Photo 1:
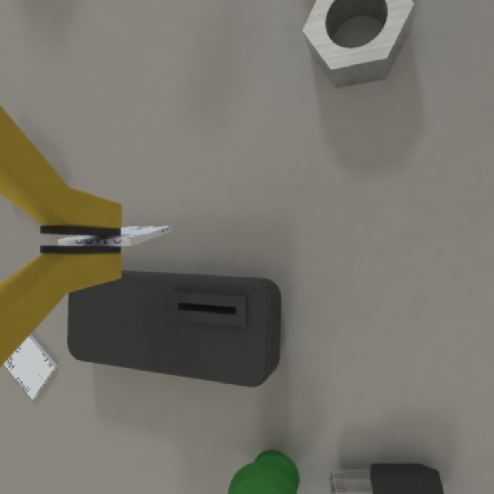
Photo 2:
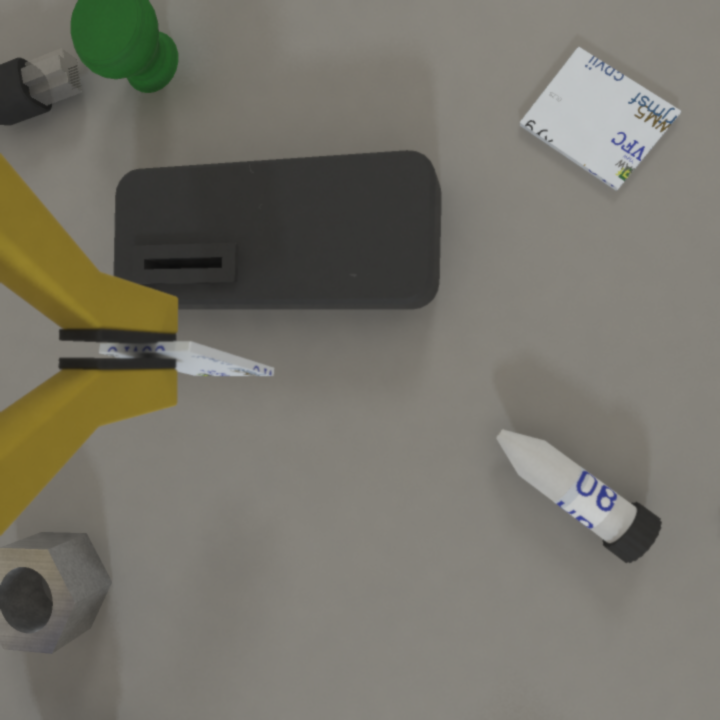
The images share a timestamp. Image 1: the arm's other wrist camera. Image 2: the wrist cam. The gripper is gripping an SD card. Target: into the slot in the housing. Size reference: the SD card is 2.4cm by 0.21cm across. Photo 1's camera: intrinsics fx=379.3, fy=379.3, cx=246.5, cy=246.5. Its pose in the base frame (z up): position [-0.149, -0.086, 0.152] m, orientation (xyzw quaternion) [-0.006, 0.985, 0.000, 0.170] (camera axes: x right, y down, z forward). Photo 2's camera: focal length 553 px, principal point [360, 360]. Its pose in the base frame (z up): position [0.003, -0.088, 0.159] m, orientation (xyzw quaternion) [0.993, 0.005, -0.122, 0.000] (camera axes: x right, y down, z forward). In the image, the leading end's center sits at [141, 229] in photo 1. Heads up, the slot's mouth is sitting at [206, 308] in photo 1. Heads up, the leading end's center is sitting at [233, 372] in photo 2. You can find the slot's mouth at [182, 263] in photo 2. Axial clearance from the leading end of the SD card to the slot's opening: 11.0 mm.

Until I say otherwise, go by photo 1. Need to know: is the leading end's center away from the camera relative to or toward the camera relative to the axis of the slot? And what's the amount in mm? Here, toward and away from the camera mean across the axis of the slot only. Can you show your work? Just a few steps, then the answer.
Photo 1: leading end at [141, 229], slot at [206, 308]
Photo 2: leading end at [233, 372], slot at [182, 263]
Let g be the gap along the axis, d the offset away from photo 1's camera, and s the offset downward in photo 1
s ≈ -32.9 mm
In photo 1 it looks 13.7 mm out along the axis: 0.46 g + 0.86 d + 0.21 s = 13.7
In photo 2 it looks -19.1 mm out along the axis: 0.55 g - 0.77 d + 0.34 s = -19.1
Solving: g = 11.0 mm, d = 18.1 mm
Final answer: 18.1 mm away
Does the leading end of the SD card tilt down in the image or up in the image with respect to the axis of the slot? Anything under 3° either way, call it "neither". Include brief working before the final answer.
Leading end at [141, 229]
30 mm back along its center line: [96, 241]
If it were straight, that would be at [83, 224]
The difference has a component of 18.9 px down in the image
At about 3.27 px/mm, that's 18.9 / 3.27 = 5.8 mm
Its tail end leans asin(5.8 / 30) = 11° that way, so its leading end points up in the image
Final answer: Up
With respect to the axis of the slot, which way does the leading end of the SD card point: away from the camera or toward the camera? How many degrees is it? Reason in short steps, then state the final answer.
If it were straight, the SD card would be seen about 35° from end-on
It's seen about 27° from end-on
Its tail end leans 35 - 27 = 8° toward the camera, so its leading end points away from the camera
Final answer: 8° away
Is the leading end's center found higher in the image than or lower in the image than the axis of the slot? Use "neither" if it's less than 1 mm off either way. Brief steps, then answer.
Leading end at [141, 229], slot at [206, 308]
Gap along the axis ≈ 11.0 mm
Pushed straight in, it lands at [157, 230]
Its miss has a component of 82.7 px up in the image
Scale that way ≈ 2.51 px/mm
Offset = 82.7 / 2.51 = 32.9 mm
Final answer: Higher
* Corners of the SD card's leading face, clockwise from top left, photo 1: [112, 226], [171, 225], [171, 231], [113, 232]
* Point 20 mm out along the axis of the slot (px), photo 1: [180, 317]
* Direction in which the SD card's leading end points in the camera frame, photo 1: [0.19, -0.17, 0.97]
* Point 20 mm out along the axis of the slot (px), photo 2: [138, 249]
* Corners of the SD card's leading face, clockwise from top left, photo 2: [196, 368], [274, 368], [273, 376], [195, 375]
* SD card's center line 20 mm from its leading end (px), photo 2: [181, 357]
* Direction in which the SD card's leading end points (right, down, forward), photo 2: [0.38, 0.18, 0.91]
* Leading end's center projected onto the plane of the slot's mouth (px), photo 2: [252, 371]
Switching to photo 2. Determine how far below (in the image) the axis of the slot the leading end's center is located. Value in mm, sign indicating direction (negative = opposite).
26.9
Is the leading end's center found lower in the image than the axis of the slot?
Yes
